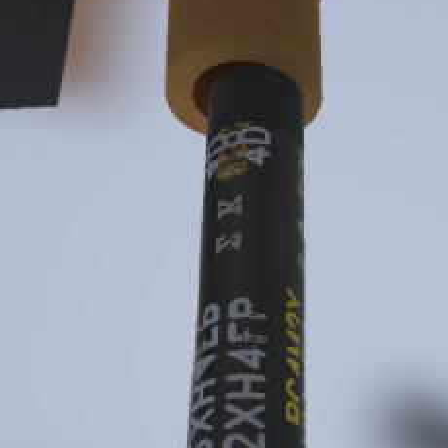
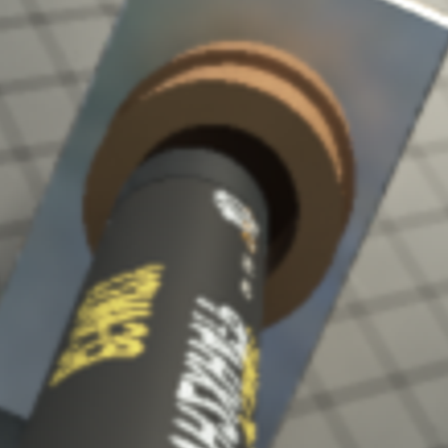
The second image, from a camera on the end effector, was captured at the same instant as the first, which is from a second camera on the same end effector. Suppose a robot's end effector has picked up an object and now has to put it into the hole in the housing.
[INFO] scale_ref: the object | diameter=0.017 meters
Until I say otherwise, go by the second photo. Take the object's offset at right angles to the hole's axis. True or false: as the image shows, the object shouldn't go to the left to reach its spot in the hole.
True
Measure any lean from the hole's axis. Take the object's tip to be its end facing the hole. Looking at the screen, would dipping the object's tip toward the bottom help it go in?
Yes
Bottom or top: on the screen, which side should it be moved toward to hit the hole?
top
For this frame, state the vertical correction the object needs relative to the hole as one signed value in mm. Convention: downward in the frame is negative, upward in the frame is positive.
+1.1 mm
